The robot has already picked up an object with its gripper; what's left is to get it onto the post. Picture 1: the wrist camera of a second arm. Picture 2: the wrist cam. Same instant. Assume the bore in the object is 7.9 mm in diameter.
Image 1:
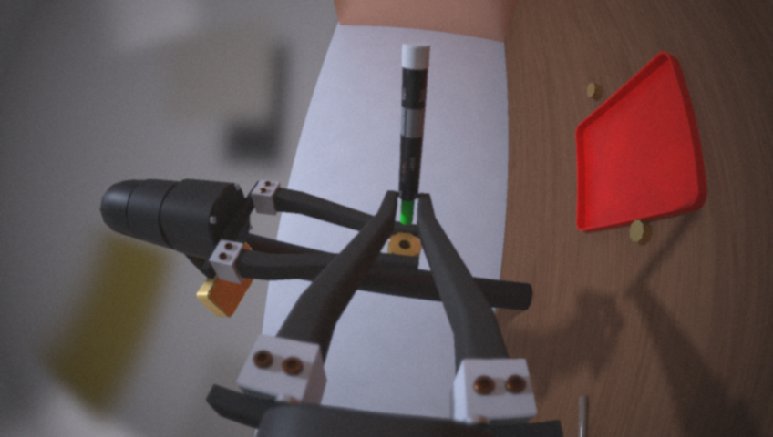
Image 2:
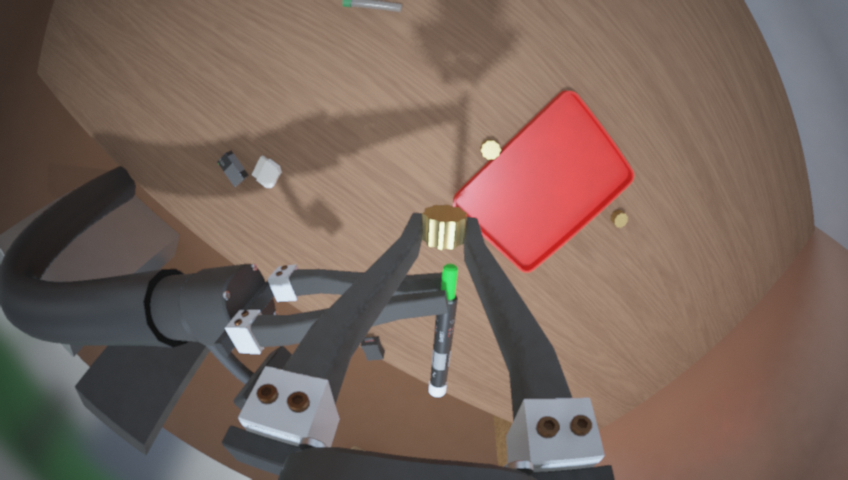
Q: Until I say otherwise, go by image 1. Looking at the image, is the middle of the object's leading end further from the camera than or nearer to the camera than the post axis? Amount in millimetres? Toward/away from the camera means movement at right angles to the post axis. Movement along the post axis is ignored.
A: nearer, 4.9 mm
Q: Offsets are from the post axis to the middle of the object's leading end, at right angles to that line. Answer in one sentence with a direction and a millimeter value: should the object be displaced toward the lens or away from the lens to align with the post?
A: It should be displaced 4.9 mm away from the lens.
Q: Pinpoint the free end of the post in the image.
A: [406, 221]
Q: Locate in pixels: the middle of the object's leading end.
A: [405, 244]
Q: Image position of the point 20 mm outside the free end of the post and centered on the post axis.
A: [404, 244]
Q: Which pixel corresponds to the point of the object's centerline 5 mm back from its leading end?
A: [404, 249]
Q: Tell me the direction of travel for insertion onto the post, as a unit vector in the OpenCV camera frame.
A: [0.00, -0.73, -0.68]
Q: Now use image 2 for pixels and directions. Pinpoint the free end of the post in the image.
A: [450, 265]
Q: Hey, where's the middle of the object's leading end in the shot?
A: [443, 238]
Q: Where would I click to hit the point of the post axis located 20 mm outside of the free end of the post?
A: [454, 229]
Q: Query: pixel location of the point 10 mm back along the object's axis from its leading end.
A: [444, 219]
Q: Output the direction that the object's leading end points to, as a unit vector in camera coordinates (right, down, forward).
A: [-0.04, 0.87, 0.48]
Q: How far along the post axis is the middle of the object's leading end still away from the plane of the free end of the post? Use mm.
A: 14.7 mm
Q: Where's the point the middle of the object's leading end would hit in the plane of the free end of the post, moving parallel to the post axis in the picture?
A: [441, 264]
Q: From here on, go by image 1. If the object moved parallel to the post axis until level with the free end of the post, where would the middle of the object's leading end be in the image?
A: [406, 227]
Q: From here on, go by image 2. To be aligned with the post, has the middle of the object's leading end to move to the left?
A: no
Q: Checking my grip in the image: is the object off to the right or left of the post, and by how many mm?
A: Left, 4.8 mm
